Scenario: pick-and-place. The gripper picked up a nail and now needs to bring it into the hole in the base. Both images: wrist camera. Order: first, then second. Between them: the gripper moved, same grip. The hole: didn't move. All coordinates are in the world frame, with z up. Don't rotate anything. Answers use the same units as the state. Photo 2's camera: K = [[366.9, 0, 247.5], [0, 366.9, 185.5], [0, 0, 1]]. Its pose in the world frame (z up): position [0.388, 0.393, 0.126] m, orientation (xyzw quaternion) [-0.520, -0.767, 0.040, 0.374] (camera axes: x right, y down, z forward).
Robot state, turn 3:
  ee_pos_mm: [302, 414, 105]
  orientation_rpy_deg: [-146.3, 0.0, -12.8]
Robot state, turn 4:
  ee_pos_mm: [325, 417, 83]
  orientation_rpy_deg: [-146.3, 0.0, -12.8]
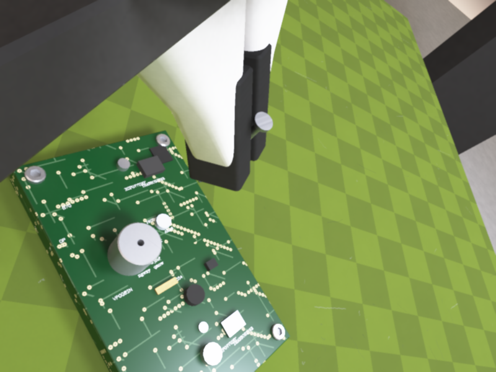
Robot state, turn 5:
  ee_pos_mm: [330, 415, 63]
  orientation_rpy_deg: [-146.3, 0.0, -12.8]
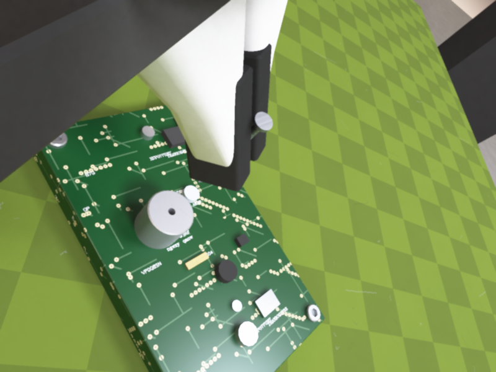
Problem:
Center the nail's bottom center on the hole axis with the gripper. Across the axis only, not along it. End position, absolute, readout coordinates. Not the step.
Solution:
[331, 415, 63]
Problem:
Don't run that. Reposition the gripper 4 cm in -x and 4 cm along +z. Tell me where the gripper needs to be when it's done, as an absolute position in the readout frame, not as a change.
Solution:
[290, 415, 103]
